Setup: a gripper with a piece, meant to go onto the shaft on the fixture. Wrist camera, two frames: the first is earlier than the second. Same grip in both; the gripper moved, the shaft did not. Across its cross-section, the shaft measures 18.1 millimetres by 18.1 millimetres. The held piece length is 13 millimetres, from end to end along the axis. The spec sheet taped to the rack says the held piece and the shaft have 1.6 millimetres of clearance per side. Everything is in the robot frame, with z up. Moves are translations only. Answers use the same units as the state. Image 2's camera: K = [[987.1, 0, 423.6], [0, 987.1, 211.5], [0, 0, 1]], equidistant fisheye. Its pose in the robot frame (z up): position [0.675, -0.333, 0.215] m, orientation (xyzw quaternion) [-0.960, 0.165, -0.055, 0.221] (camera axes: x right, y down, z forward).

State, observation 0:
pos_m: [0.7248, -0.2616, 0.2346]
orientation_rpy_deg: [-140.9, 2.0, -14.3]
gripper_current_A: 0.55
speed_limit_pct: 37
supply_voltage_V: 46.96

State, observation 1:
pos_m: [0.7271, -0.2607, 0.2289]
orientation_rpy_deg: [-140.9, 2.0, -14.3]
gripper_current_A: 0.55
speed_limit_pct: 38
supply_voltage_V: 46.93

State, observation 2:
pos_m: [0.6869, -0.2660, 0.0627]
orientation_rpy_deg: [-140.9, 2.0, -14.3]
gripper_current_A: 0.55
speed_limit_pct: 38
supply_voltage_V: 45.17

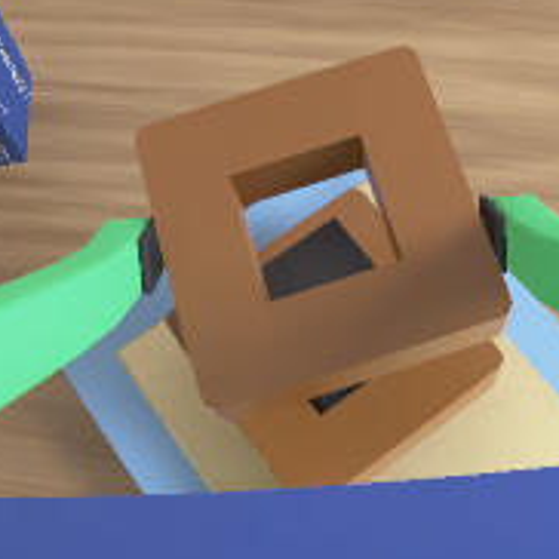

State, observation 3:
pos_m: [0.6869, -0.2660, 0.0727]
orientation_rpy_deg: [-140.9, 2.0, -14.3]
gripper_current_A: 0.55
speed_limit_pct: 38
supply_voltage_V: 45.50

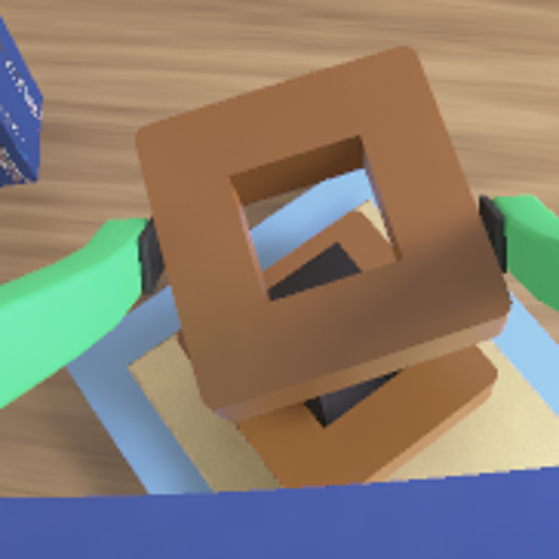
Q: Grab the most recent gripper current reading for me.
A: 0.55 A
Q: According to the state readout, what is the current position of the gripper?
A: [0.6869, -0.2660, 0.0727]
